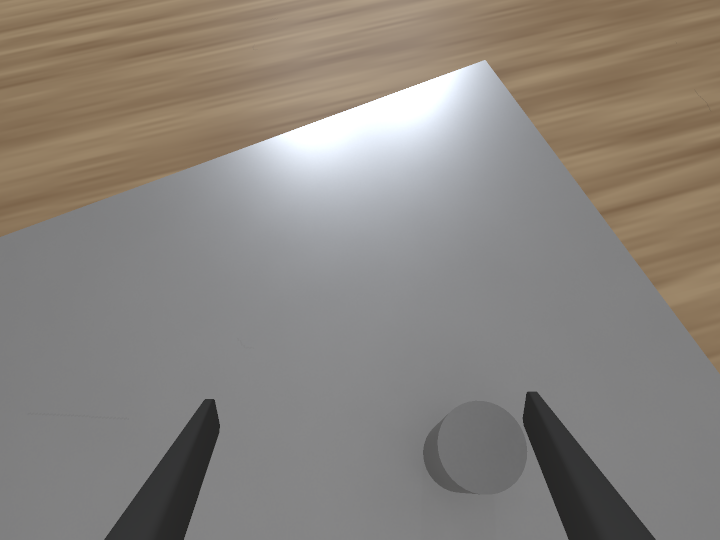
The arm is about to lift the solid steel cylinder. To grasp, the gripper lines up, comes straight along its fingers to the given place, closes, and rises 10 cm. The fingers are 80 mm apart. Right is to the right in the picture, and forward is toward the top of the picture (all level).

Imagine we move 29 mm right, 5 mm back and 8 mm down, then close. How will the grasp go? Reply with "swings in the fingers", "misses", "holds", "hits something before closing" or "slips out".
holds

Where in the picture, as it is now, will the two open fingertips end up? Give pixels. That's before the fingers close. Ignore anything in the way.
[331, 436] and [627, 429]
